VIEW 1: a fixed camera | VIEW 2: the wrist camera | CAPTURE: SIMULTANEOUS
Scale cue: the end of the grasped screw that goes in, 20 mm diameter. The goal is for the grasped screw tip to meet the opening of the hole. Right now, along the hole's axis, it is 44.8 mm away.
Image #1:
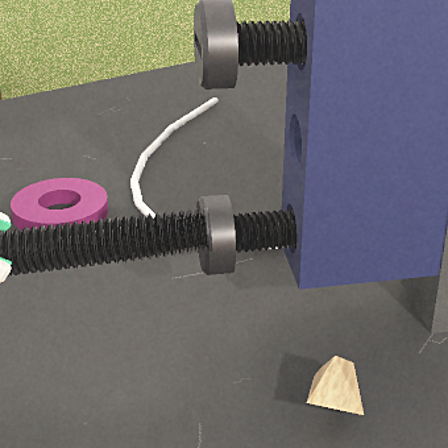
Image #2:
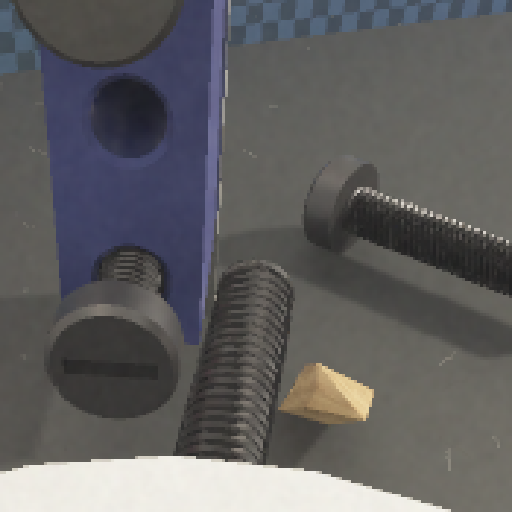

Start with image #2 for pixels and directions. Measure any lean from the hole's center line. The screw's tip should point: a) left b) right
a
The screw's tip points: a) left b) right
b
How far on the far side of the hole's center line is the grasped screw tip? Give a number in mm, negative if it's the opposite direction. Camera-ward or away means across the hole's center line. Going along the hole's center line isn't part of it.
16
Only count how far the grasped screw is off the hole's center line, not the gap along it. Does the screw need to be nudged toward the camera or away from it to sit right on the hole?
Toward it
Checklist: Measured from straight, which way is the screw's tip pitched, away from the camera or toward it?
The tip is pitched 6.4° toward the camera.
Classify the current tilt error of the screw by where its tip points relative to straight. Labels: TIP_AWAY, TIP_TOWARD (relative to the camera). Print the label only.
TIP_TOWARD
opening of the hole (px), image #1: (295, 140)
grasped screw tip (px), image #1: (210, 229)
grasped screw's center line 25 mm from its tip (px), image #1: (151, 236)
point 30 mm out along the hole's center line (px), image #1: (231, 144)
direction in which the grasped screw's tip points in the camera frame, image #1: [0.99, -0.11, 0.11]
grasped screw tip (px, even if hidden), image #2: (256, 291)
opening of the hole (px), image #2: (127, 123)
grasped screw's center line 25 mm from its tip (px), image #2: (242, 357)
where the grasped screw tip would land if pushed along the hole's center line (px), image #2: (261, 205)
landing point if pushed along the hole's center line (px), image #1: (312, 220)
